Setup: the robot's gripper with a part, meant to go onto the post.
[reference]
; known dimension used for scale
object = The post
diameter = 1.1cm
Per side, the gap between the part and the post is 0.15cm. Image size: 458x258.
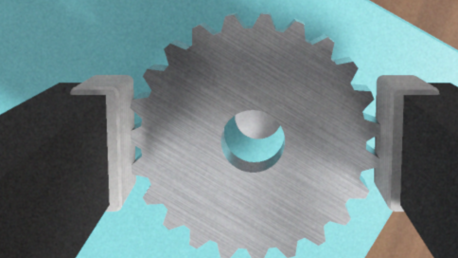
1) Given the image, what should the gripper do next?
Tilt the part's back end 2.1 degrees right, pivoting on its leading end. Shift the part 0.1 cm right and 0.4 cm toward the top of the picture. Then push it straight on.
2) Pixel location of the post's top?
x=258, y=115
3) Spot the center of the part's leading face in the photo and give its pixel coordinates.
x=254, y=132
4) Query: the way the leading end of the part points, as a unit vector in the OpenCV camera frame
[0.04, -0.14, 0.99]
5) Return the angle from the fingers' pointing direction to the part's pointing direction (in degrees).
2.1 degrees
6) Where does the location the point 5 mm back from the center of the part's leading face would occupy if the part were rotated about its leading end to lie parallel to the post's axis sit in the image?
x=254, y=137
